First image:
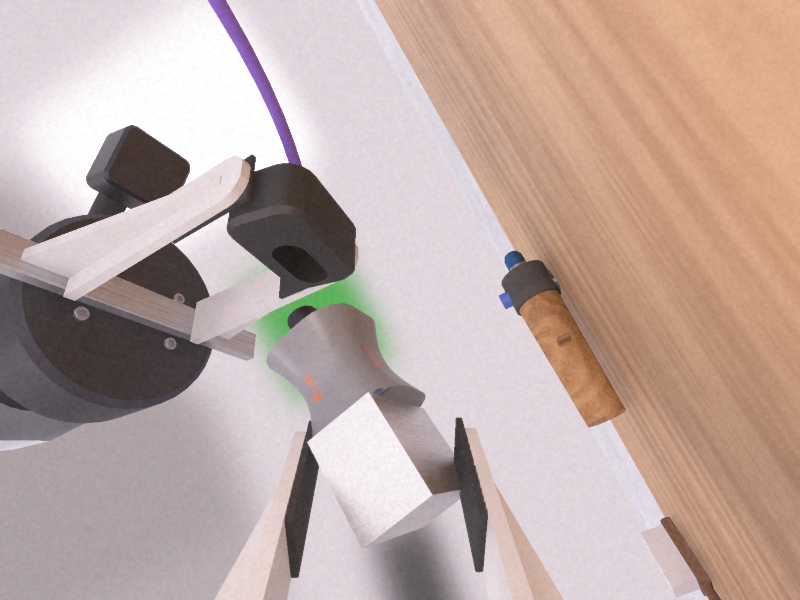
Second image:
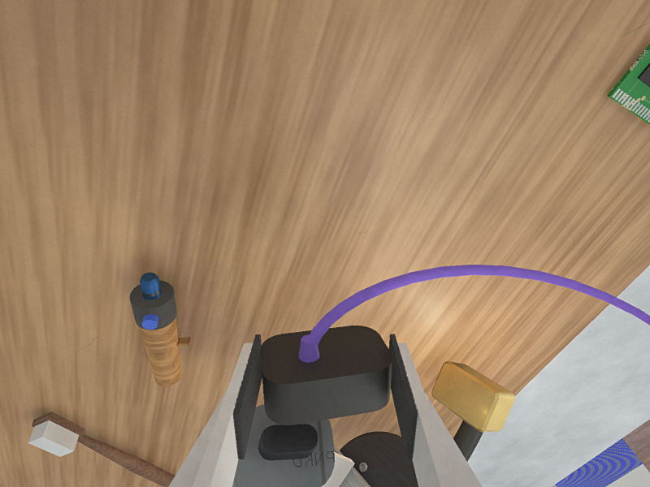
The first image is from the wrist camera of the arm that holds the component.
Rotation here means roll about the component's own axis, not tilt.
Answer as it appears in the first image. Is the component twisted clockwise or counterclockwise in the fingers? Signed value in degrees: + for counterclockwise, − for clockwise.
+28
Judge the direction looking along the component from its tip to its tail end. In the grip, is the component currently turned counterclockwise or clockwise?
clockwise
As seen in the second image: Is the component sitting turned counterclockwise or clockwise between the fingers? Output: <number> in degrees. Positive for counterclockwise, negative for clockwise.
-28
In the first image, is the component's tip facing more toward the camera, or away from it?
away
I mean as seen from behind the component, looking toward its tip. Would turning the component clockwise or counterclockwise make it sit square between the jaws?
clockwise
